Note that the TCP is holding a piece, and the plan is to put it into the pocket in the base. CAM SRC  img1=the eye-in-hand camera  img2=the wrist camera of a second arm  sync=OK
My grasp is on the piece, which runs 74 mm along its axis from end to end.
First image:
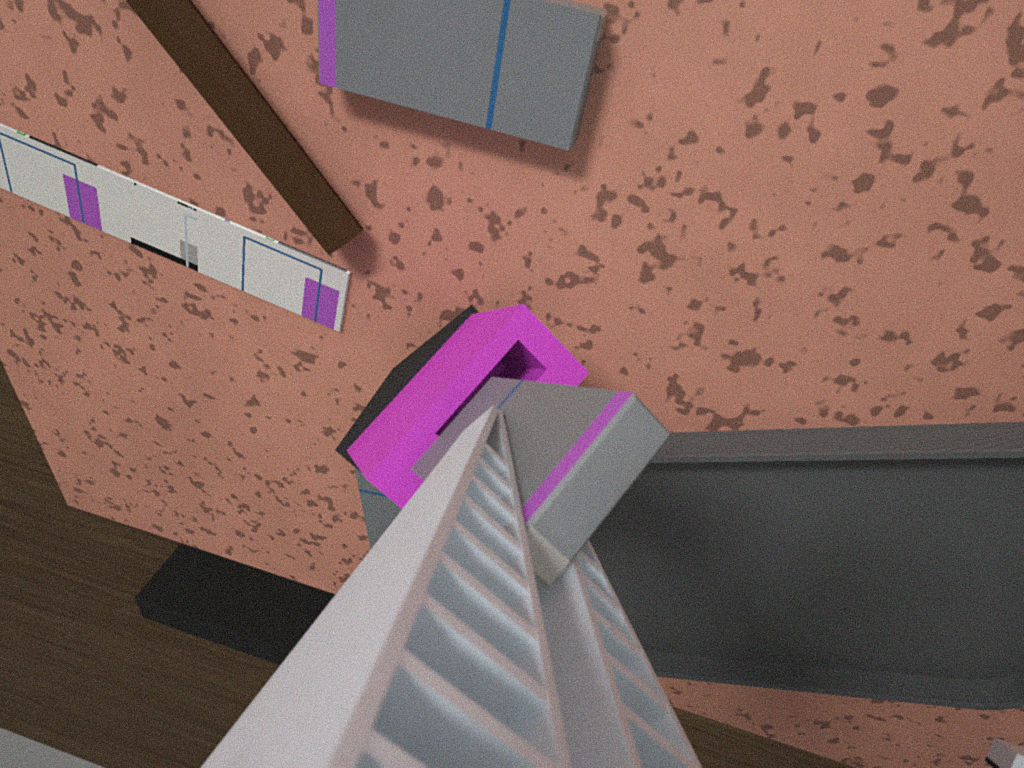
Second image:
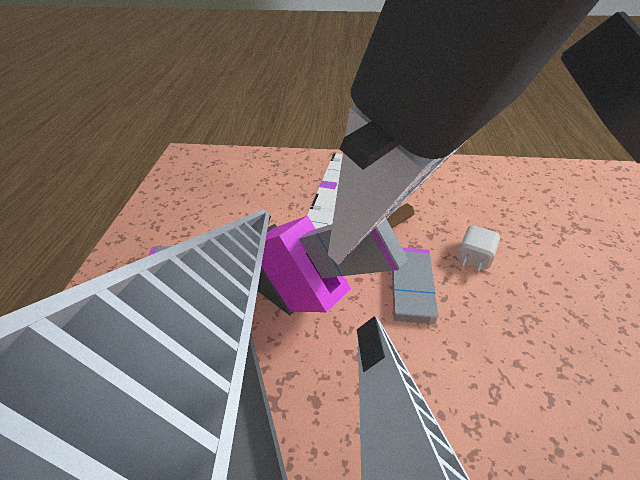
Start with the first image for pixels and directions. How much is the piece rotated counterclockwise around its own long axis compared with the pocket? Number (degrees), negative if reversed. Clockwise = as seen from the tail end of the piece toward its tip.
0

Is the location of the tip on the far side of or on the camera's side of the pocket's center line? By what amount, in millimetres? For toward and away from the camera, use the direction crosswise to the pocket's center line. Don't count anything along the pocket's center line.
Camera's side, 5 mm

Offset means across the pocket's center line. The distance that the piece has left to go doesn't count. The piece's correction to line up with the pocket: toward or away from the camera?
Away
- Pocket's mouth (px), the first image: (492, 400)
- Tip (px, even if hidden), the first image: (464, 434)
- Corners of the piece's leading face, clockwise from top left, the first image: (491, 380), (513, 402), (437, 489), (413, 467)
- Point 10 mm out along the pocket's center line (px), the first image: (505, 402)
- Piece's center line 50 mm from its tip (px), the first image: (535, 465)
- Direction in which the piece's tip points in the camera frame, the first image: [-0.35, -0.05, 0.94]
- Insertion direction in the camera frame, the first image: [-0.35, -0.05, 0.94]
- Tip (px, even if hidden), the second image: (314, 254)
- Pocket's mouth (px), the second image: (323, 268)
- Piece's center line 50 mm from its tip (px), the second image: (361, 245)
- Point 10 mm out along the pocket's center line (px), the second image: (331, 267)
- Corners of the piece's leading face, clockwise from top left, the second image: (299, 239), (307, 232), (329, 269), (321, 276)
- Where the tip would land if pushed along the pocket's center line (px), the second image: (314, 254)
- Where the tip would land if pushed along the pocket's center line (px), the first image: (464, 434)
